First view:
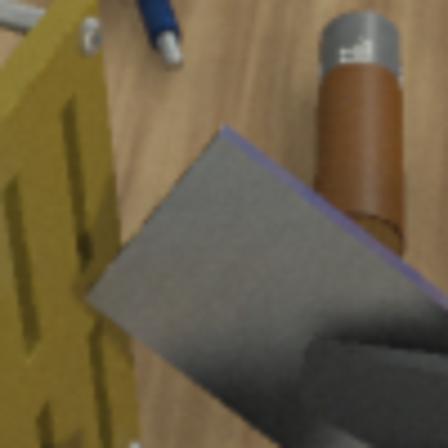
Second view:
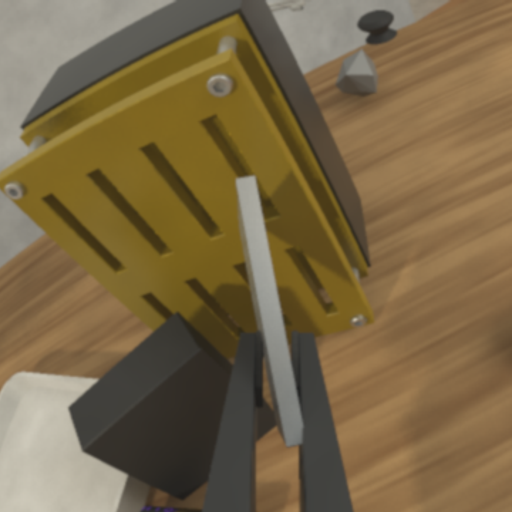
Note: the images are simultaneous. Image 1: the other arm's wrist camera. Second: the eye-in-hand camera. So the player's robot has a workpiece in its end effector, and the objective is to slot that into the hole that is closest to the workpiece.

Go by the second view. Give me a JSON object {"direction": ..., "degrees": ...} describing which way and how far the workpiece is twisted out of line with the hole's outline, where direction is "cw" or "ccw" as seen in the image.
{"direction": "cw", "degrees": 24}

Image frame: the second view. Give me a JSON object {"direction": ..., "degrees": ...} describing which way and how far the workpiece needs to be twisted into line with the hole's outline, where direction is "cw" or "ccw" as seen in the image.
{"direction": "ccw", "degrees": 24}

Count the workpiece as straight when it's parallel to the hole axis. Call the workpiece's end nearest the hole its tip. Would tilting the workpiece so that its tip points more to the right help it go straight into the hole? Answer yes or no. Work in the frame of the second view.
yes

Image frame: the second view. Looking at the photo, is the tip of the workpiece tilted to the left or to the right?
To the left.

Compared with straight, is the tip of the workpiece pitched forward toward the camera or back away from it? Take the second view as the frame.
The tip is pitched forward toward the camera.

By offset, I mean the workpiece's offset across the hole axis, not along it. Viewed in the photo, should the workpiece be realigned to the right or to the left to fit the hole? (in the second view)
Left

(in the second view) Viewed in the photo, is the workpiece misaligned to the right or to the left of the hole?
Right

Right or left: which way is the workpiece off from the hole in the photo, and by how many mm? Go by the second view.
Right, 1.4 mm
